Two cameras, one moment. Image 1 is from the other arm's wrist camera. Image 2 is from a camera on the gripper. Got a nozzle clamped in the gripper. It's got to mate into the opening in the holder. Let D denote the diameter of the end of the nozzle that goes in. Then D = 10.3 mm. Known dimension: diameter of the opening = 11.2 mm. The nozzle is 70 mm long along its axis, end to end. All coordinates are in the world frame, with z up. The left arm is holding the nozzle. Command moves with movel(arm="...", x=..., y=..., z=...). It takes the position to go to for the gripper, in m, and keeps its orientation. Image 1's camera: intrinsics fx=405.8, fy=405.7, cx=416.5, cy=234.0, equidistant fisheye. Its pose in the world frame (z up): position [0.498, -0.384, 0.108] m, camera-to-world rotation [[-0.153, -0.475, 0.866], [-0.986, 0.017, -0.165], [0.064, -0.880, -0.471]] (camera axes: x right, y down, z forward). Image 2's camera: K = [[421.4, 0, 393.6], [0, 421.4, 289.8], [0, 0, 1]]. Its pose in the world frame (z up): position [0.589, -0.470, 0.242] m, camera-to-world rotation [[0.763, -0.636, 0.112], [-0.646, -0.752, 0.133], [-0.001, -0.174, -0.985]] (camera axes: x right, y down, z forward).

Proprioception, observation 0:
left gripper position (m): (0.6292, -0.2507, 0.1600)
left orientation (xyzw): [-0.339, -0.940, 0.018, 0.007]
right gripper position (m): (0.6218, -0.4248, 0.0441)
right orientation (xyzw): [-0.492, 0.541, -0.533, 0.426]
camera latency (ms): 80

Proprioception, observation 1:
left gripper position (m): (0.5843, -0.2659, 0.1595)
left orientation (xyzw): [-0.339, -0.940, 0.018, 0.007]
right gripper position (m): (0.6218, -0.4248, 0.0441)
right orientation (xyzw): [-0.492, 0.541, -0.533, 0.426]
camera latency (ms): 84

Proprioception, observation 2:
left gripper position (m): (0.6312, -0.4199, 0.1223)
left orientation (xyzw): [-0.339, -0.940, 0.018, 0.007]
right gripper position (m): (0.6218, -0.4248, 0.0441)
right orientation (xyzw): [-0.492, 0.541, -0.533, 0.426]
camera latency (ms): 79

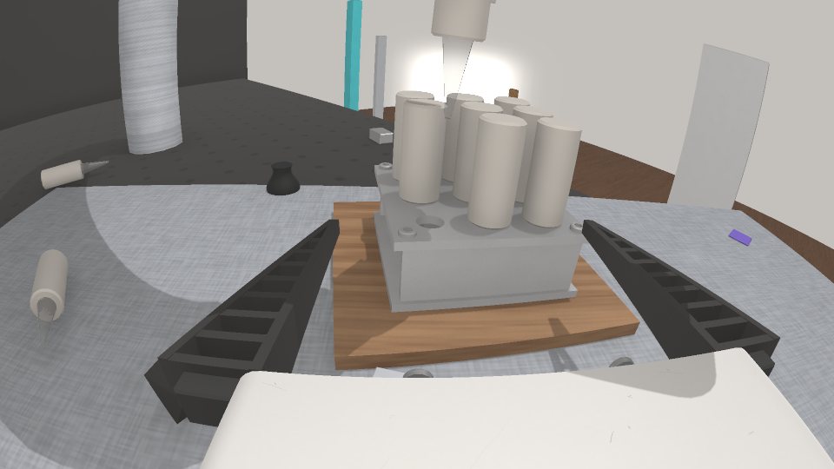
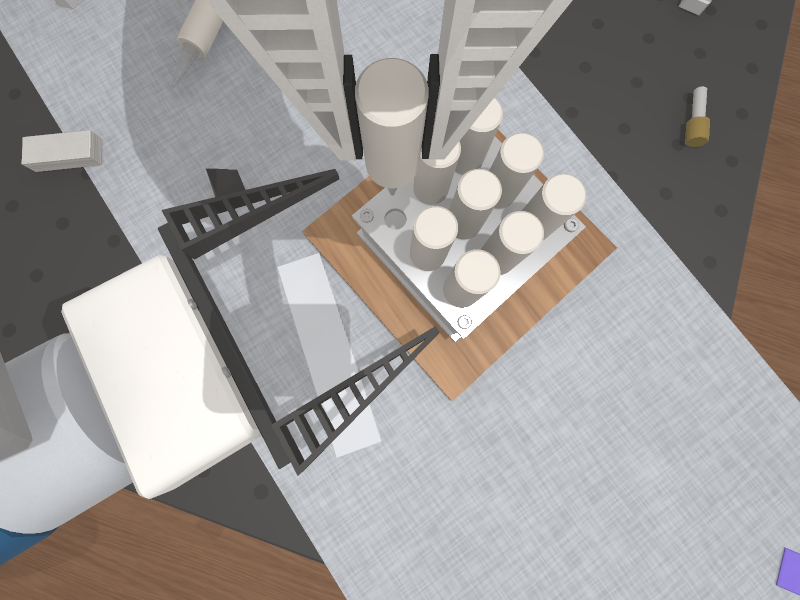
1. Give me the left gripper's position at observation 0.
(0.6292, -0.2507, 0.1600)

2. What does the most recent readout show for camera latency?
79 ms
